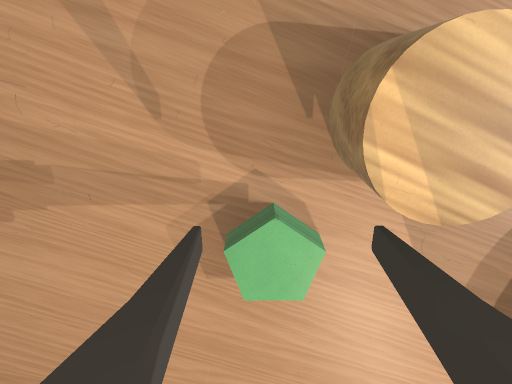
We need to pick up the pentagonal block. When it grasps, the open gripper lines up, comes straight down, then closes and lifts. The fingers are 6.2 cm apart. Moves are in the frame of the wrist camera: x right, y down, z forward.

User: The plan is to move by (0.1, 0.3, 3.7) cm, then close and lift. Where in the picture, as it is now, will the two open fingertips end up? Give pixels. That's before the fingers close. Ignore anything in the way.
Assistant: (218, 231) and (345, 230)

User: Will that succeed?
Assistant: Yes.

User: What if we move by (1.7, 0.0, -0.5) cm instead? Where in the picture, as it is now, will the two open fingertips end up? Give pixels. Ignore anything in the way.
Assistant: (246, 239) and (426, 239)

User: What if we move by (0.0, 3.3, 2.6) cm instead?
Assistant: (212, 301) and (349, 301)

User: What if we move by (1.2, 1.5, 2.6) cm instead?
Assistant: (238, 260) and (376, 260)

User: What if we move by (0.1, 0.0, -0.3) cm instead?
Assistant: (202, 238) and (378, 238)
